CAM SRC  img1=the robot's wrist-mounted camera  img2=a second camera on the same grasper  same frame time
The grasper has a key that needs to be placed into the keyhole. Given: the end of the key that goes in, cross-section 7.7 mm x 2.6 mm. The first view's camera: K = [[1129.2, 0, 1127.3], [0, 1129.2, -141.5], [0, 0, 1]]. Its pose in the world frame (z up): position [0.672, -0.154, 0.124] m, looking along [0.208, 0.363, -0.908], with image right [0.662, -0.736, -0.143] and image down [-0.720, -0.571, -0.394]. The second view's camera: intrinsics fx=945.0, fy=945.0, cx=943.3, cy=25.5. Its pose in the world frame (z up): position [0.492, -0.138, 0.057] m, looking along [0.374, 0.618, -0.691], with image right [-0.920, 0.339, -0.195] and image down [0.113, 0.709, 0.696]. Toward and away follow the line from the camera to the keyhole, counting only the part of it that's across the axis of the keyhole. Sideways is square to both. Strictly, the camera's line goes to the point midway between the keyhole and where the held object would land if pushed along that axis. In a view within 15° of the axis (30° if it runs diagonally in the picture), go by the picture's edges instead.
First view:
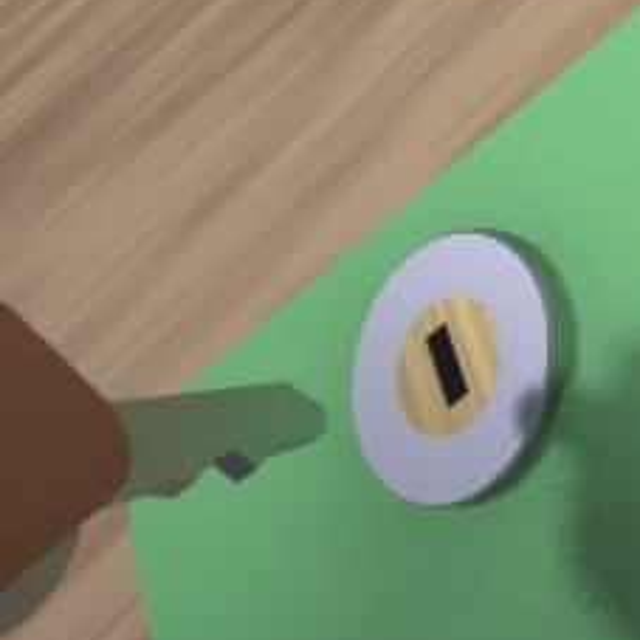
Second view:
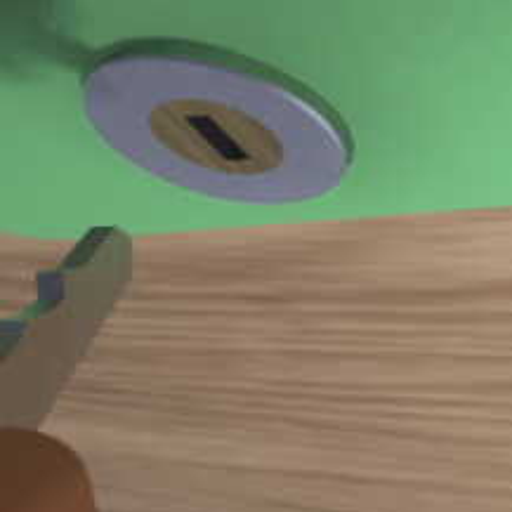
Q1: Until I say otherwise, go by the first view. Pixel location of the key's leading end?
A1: (315, 425)
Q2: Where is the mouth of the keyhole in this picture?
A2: (447, 364)
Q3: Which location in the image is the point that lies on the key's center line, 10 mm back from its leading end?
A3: (196, 444)
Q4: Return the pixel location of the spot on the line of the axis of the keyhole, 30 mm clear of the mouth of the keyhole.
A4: (122, 418)
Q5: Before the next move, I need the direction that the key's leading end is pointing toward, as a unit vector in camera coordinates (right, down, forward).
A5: [0.35, 0.29, 0.89]
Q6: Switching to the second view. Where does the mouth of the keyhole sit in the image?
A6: (217, 138)
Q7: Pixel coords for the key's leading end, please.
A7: (111, 232)
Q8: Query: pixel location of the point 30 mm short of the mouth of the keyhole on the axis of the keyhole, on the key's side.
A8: (47, 388)
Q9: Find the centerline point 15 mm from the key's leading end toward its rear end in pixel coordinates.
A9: (16, 376)
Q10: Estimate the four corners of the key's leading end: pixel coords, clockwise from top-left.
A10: (90, 226), (116, 225), (131, 237), (106, 238)
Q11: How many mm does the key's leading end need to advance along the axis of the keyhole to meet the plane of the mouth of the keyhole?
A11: 15 mm
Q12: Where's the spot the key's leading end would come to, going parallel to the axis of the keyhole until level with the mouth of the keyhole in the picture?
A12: (194, 117)
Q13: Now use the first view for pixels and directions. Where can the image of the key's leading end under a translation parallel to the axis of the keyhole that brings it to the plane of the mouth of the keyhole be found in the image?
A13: (460, 396)
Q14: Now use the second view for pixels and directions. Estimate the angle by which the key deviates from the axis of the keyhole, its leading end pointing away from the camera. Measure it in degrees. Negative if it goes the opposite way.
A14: -1.4
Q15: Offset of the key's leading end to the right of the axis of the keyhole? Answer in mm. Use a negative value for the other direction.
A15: -3
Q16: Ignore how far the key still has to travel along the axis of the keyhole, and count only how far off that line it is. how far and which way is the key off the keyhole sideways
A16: 3 mm left
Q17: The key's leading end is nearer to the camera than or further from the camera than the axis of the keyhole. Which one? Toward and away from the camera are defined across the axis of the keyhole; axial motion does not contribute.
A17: Nearer
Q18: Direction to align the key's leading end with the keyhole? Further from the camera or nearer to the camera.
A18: Further
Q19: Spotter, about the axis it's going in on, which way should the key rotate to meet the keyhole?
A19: Counterclockwise
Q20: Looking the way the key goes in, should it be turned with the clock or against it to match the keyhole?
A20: Against it
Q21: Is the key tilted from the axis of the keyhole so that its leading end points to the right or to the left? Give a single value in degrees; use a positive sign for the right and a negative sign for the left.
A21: -2.0
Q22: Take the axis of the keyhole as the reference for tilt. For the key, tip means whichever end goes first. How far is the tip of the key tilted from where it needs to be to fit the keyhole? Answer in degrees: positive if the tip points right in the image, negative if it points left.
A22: -2.0°
